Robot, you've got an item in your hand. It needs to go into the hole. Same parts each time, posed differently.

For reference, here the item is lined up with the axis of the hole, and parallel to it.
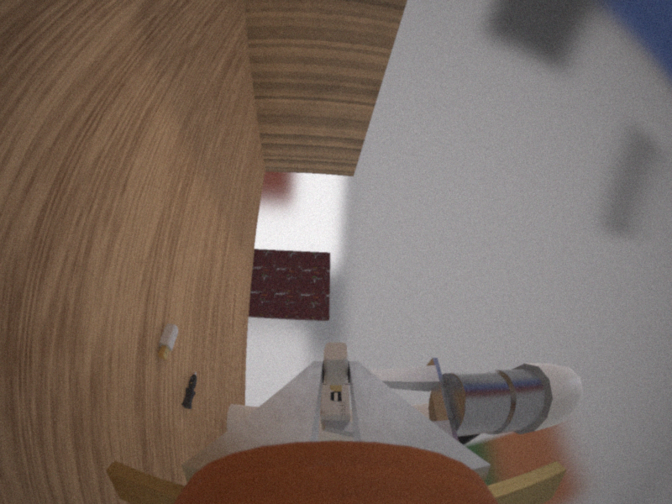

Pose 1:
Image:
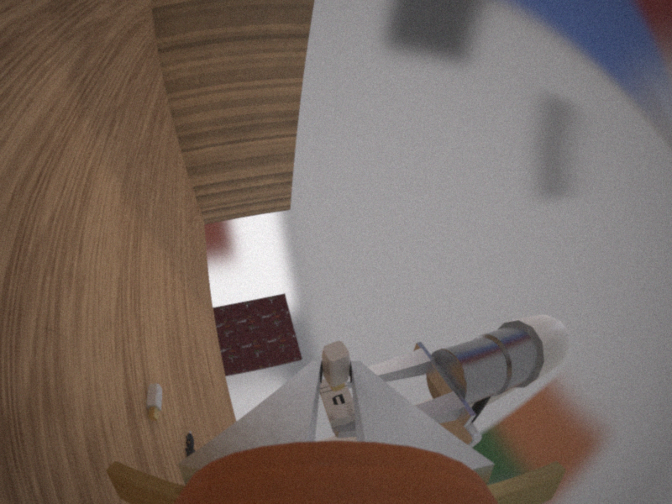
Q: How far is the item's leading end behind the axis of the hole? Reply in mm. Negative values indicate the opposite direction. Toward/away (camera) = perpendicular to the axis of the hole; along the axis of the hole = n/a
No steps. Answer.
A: 2

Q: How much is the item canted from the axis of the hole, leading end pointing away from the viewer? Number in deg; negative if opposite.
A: 7

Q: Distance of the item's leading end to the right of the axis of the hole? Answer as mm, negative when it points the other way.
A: 1
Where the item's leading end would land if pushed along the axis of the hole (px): [338, 397]

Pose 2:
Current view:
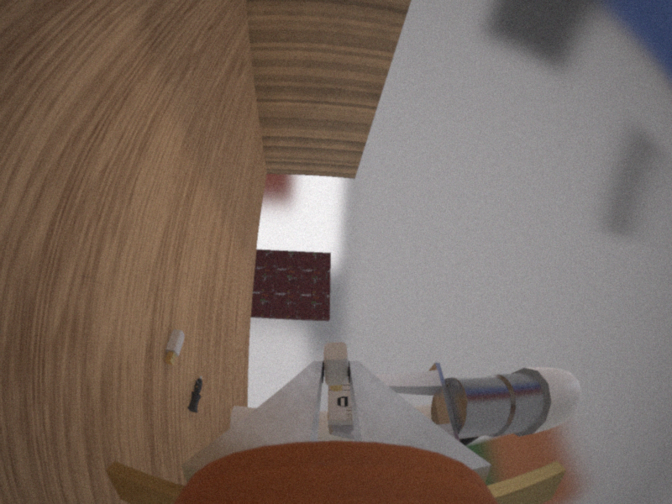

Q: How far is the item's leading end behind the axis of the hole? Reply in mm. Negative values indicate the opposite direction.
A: 0

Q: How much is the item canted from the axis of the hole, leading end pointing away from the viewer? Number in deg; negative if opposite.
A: 0

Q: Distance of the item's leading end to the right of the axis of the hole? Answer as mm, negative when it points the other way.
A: -5
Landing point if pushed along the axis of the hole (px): [335, 401]

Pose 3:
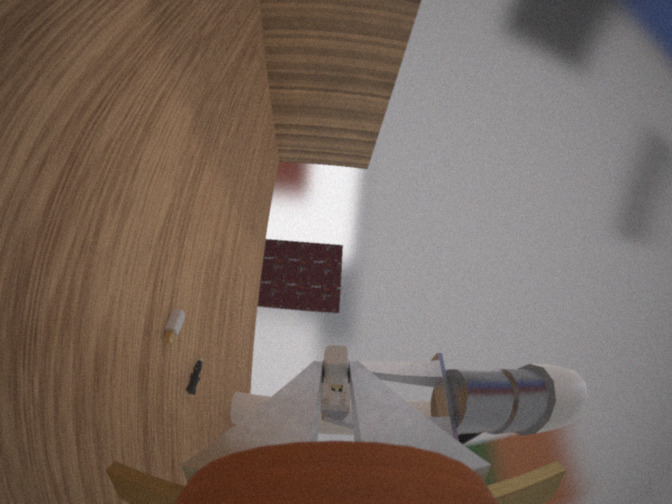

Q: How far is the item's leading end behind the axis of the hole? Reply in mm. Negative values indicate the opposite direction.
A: -3

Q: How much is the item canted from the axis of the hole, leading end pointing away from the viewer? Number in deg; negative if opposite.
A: 5

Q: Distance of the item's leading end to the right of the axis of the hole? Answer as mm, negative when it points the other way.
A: -1
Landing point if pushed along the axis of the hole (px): [335, 389]

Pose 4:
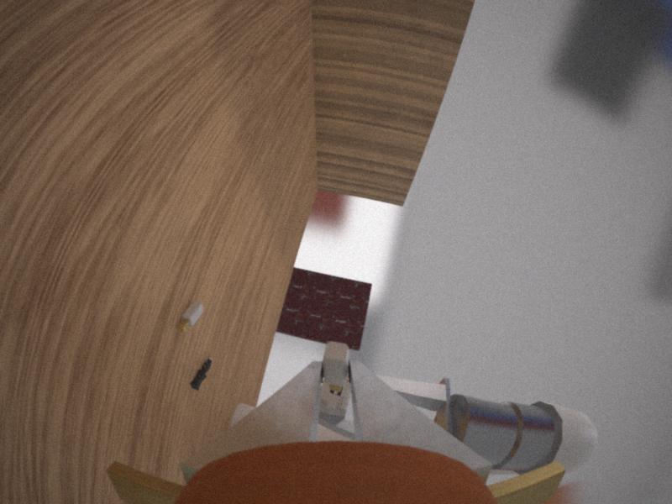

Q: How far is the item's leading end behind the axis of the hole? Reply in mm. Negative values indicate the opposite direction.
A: -3

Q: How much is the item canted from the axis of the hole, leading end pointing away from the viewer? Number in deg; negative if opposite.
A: 6

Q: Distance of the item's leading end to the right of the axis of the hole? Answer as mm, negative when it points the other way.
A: 0
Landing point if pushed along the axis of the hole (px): [335, 393]

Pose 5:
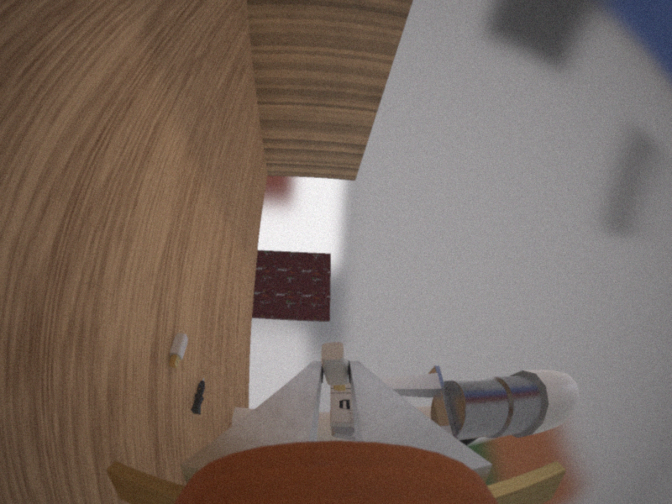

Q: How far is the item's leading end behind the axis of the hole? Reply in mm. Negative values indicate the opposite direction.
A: -1

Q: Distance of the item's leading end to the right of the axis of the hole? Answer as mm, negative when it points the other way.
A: -4
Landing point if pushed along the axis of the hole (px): [339, 405]

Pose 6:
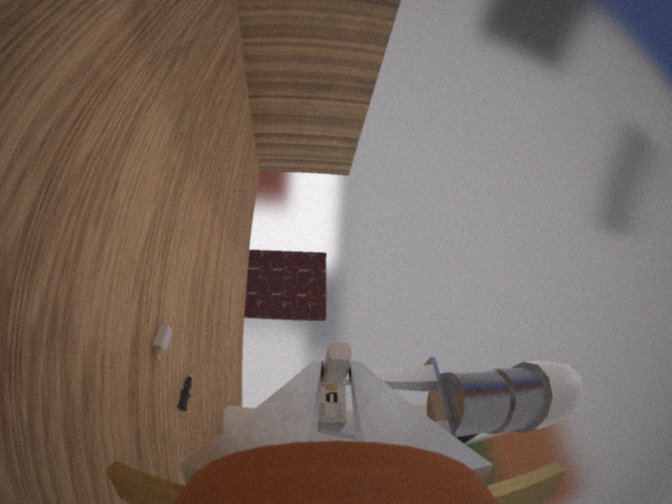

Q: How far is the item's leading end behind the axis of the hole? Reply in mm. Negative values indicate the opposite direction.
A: 3

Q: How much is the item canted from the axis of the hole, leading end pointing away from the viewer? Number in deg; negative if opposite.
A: 0

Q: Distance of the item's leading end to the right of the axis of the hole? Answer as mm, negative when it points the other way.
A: 0
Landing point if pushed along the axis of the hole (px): [331, 393]

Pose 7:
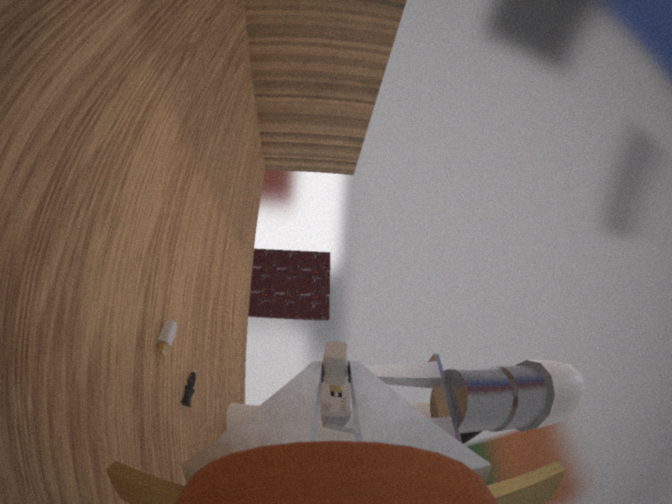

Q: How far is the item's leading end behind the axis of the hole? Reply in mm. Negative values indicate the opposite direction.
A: -2

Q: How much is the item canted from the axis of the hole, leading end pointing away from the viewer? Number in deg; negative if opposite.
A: -2

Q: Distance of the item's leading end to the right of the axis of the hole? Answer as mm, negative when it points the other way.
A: 0
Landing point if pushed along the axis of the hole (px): [336, 394]
